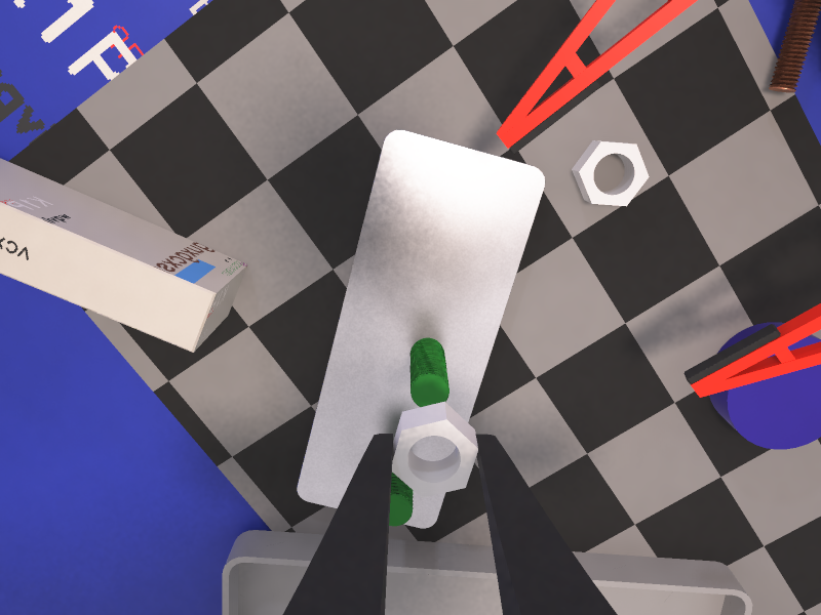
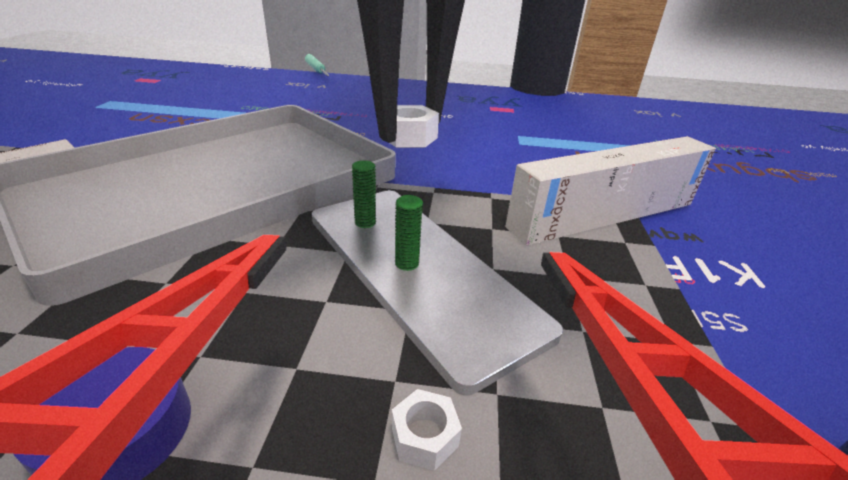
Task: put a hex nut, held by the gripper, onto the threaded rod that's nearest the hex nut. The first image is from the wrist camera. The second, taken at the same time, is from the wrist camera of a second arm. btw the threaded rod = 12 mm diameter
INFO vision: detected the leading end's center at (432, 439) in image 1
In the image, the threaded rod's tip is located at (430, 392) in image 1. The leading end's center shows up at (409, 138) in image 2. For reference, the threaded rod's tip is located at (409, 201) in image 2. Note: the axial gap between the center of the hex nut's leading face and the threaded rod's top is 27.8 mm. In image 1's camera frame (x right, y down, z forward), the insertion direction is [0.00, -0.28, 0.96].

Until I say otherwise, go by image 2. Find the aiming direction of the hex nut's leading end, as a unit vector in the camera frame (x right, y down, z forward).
[-0.03, 0.83, 0.55]
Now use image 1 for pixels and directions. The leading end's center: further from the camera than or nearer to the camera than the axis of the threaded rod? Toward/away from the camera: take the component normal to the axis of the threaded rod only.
further
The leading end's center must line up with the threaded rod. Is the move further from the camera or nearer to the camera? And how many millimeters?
nearer, 1.0 mm
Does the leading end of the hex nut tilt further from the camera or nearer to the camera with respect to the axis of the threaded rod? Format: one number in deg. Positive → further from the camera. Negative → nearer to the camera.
-1
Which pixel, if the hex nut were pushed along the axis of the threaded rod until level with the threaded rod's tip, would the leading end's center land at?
(429, 395)
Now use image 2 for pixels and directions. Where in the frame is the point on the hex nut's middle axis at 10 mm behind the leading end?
(409, 113)
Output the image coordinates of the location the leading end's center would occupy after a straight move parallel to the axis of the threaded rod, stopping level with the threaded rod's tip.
(407, 200)
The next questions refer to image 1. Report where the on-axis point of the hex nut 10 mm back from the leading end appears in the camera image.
(434, 459)
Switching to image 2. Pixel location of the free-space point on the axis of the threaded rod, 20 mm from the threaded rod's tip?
(410, 157)
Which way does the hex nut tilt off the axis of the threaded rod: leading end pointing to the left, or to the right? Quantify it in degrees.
right, 1°
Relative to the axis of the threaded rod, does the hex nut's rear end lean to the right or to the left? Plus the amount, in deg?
left, 1°
